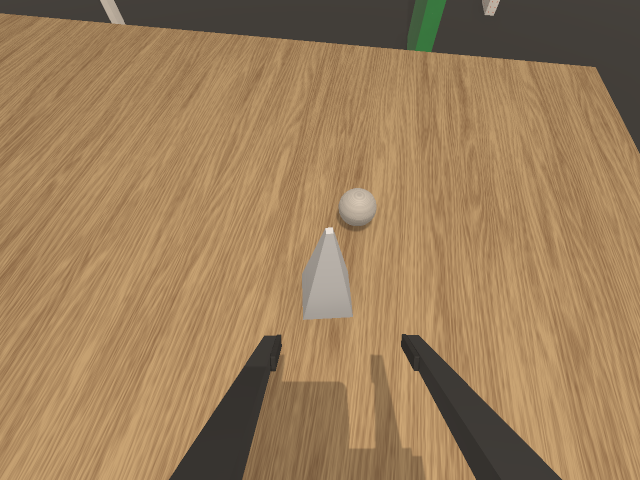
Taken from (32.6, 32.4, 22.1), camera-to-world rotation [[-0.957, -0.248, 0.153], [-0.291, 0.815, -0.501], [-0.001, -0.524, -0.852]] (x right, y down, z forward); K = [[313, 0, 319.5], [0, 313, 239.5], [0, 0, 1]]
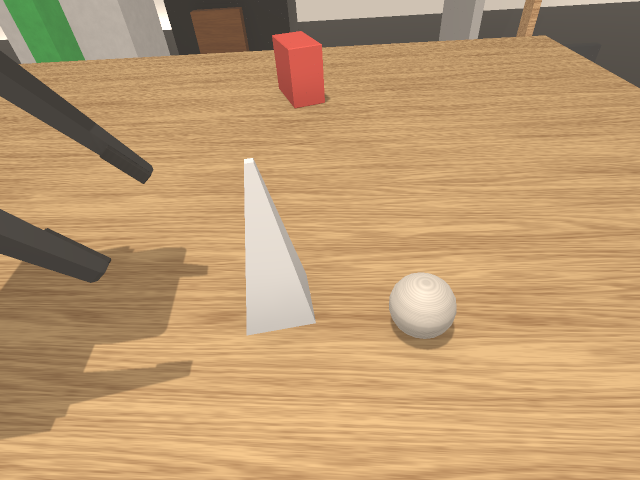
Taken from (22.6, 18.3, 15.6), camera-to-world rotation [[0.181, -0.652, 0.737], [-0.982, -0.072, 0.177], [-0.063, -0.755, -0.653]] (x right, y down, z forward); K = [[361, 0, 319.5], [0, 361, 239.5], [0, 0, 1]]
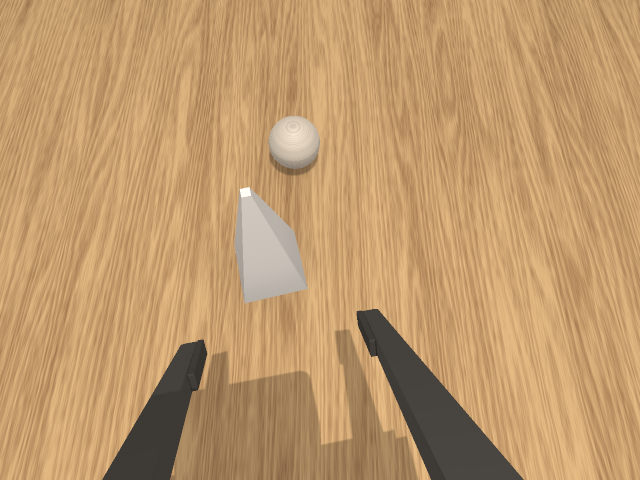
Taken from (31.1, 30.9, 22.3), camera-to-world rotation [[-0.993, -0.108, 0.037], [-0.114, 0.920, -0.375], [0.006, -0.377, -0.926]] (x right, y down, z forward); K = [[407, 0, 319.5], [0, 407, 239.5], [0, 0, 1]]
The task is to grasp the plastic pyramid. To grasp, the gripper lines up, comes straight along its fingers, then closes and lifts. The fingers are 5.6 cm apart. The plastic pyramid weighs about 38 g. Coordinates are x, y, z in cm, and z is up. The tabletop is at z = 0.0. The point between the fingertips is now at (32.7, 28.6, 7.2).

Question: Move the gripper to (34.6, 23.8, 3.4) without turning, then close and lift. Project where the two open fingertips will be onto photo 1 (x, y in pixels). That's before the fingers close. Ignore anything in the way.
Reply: (285, 275) and (370, 274)

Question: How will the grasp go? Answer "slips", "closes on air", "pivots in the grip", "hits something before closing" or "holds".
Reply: holds

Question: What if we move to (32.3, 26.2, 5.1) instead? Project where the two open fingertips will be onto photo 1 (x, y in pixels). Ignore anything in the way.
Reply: (306, 309) and (406, 309)

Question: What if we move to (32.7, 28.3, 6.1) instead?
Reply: (284, 340) and (396, 339)

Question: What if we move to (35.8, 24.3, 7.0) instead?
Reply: (256, 249) and (356, 249)

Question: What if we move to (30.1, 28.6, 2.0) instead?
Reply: (331, 374) and (425, 374)
